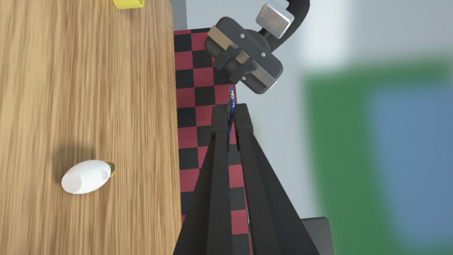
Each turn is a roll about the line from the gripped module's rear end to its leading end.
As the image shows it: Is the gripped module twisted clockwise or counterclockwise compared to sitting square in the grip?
Clockwise
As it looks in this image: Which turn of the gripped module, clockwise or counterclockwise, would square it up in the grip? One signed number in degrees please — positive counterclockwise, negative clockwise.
11
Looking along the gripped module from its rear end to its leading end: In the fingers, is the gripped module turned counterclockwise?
No
